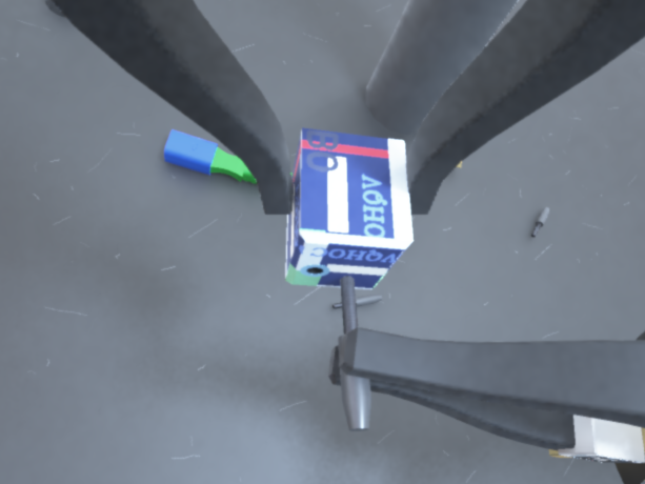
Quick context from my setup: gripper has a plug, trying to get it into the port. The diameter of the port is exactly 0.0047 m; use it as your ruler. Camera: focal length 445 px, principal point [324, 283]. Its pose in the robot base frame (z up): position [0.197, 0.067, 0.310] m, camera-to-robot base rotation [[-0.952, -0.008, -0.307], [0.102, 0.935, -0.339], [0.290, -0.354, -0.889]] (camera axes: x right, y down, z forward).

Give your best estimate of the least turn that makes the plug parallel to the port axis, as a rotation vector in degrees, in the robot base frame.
[-6, 1, -1]

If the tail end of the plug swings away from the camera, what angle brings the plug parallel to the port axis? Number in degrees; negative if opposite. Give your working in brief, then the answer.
If it were straight, the plug would be seen about 68° from end-on
It's seen about 63° from end-on
Its tail end leans 68 - 63 = 5° towards the camera, so its tip points away from the camera
=> 5

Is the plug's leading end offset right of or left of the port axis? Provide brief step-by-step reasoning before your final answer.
Tip at [346, 278], port at [315, 270]
Gap along the axis ≈ 0.3 mm
Pushed straight in, it lands at [346, 277]
Its miss has a component of 31.8 px right
Scale that way ≈ 3.58 px/mm
Offset = 31.8 / 3.58 = 8.9 mm
=> right

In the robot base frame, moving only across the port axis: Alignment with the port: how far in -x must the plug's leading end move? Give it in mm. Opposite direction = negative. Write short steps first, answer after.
Move right ≈ -8.9 mm, along [-0.95, 0.10, 0.31]
Move away from the camera ≈ -4.9 mm, along [-0.31, 0.03, -0.95]
x: -8.9 × -0.95 + -4.9 × -0.31 = 10.0 mm
=> -10.0

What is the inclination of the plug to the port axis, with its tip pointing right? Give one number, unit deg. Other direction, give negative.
-3

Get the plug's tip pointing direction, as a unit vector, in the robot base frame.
[-0.09, -0.99, -0.10]

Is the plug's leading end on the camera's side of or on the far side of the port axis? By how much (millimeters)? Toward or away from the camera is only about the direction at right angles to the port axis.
4.9 mm to the far side

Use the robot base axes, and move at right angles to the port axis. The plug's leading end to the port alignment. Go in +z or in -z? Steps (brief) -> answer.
Move right ≈ -8.9 mm, along [-0.95, 0.10, 0.31]
Move away from the camera ≈ -4.9 mm, along [-0.31, 0.03, -0.95]
z: -8.9 × 0.31 + -4.9 × -0.95 = 1.9 mm
=> +z

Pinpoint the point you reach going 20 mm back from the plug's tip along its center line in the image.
[352, 345]

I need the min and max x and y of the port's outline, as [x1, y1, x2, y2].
[306, 267, 323, 273]

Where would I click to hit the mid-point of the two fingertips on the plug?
[336, 356]

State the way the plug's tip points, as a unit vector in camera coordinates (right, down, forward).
[-0.05, -0.89, 0.45]

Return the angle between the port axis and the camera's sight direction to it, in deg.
67

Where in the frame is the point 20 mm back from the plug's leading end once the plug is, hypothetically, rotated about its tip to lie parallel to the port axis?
[348, 347]
